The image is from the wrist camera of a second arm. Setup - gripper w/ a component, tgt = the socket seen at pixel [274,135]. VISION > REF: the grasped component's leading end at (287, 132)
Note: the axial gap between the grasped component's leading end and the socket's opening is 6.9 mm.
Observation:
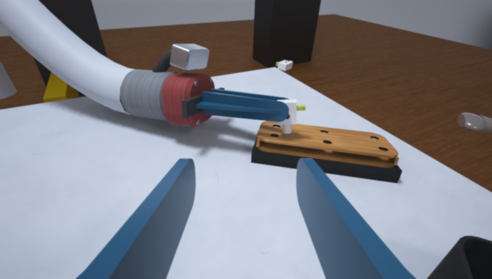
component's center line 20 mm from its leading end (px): (286, 114)
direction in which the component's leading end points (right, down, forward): [0.07, 0.93, 0.37]
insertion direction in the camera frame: [-0.06, 0.92, 0.38]
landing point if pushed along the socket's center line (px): (286, 137)
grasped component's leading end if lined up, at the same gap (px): (275, 129)
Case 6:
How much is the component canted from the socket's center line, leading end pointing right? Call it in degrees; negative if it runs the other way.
+7.8
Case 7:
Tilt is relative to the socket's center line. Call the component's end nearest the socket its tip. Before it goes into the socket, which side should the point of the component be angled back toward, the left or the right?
It should be angled back toward the left.
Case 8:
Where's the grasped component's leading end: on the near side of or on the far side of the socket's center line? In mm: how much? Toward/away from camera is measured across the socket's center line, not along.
Hard to tell from this view: somewhere between 11.0 mm to the near side and 3.0 mm to the far side. A closer look or another angle would help.
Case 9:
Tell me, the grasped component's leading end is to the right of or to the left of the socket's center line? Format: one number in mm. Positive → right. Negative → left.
+13.4
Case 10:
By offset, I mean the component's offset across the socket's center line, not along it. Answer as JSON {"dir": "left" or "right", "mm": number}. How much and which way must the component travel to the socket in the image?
{"dir": "left", "mm": 13.4}
